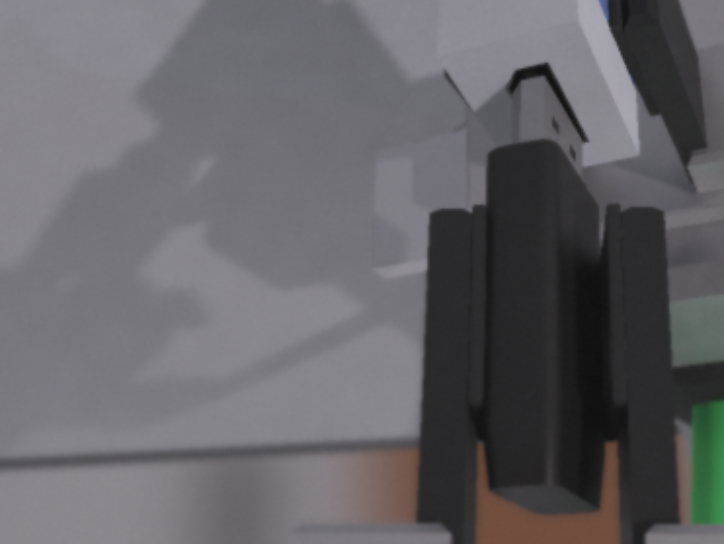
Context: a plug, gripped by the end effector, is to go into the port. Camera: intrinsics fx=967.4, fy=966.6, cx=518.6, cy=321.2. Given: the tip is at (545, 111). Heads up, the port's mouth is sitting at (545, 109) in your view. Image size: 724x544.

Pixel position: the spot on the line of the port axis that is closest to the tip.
(545, 113)
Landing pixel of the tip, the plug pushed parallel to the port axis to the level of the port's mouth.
(545, 107)
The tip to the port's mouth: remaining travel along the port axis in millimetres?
0.6 mm
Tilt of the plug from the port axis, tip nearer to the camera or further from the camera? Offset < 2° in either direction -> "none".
Nearer
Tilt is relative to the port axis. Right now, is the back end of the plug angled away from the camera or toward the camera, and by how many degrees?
Away from the camera, 4 degrees
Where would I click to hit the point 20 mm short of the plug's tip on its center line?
(546, 269)
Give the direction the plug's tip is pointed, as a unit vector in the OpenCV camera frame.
[0.01, -0.93, 0.36]
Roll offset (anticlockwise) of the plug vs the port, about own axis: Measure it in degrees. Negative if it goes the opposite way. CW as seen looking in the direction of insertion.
0
